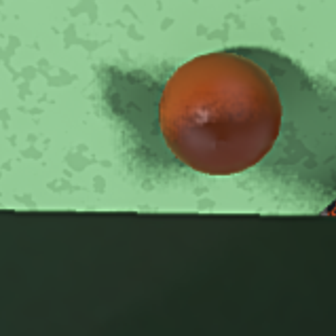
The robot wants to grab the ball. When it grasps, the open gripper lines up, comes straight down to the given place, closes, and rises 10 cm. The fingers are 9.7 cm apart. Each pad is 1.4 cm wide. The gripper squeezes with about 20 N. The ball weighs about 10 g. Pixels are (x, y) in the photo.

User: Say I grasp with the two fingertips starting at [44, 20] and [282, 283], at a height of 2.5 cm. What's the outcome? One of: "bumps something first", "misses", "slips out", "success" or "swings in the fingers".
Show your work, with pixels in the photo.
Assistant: Way in: clear.
The fingers overlap it by 0.5 cm from their tips.
They meet a corner or a slope.
That's too steep for friction to hold.
Answer: slips out
